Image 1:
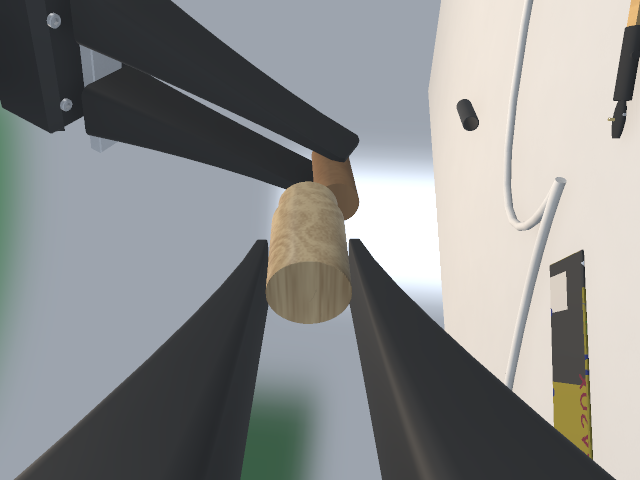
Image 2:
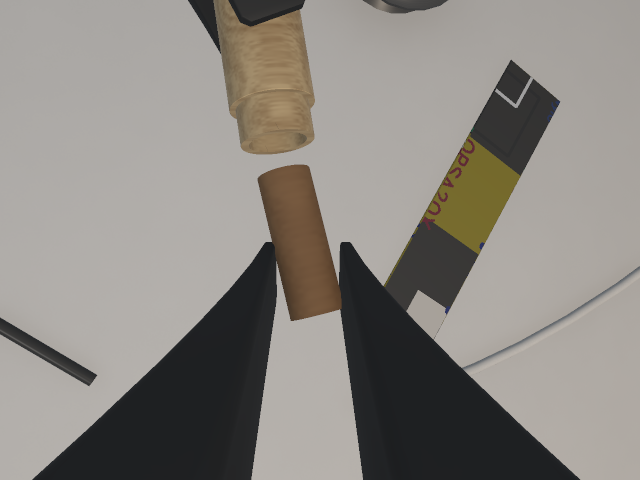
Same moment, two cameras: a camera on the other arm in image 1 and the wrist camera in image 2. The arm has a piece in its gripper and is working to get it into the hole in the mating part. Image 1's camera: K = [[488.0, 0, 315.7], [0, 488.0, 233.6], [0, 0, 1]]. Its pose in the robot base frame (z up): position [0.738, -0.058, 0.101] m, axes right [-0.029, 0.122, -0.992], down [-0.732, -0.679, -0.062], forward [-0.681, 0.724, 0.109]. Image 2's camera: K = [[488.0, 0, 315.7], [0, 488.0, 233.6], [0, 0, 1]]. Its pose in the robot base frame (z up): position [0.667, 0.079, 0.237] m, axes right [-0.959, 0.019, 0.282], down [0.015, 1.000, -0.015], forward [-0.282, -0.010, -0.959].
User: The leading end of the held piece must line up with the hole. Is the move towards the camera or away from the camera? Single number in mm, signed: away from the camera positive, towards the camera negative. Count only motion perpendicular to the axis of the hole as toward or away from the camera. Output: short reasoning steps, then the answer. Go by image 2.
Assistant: Image 2: tip at (283, 173), hole at (278, 142)
Image 1: tip at (337, 203), hole at (308, 207)
Let g be the gap along the axis, d the offset away from image 2's camera, and s the offset to the right in image 2
s ≈ 0.2 mm
In image 2 it looks 8.1 mm out along the axis: 0.95 g + 0.31 d = 8.1
In image 1 it looks 9.4 mm across the axis (right is positive): 0.98 d - 0.22 s = 9.4
Solving: g = 5.4 mm, d = 9.6 mm
Answer: -9.6
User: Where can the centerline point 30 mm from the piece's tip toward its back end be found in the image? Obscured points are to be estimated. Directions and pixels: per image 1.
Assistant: (331, 164)
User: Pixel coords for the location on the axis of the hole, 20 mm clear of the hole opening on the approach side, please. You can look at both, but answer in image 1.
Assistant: (307, 174)
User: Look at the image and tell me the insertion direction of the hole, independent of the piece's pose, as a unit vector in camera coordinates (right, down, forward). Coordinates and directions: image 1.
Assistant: [0.02, 0.60, -0.80]
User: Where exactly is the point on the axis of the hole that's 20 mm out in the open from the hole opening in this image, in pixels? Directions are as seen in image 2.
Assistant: (290, 223)
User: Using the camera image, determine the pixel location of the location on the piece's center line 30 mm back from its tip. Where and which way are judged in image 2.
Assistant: (310, 285)
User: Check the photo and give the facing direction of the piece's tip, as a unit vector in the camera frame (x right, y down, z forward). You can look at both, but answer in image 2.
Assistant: [-0.24, -0.96, 0.12]
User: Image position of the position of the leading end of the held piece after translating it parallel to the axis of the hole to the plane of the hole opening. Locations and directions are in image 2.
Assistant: (280, 153)
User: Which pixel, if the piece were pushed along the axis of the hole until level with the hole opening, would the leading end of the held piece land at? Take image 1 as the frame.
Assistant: (338, 212)
